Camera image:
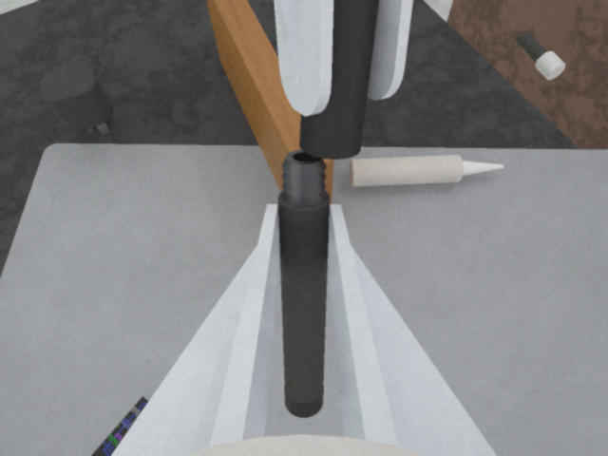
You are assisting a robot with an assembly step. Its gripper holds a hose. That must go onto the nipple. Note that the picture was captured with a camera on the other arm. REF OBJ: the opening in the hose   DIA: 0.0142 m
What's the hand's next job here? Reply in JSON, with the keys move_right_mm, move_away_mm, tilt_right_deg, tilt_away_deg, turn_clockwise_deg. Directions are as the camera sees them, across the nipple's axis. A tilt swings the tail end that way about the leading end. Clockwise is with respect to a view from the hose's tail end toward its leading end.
{"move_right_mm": -7.8, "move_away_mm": -1.9, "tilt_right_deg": -3, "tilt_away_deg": -2, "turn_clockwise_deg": 0}

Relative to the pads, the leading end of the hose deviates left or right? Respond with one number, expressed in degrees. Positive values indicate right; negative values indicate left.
-5
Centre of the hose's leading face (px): x=329, y=147
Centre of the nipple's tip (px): x=304, y=156
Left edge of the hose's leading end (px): x=299, y=145
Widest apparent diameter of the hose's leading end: 61 px
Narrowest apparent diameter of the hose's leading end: 23 px
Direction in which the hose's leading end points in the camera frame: [-0.05, 0.85, 0.52]
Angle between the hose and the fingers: 5°
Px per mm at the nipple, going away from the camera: 1.4
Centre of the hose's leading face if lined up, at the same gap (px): x=304, y=149
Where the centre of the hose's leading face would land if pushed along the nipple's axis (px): x=329, y=154
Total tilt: 4°
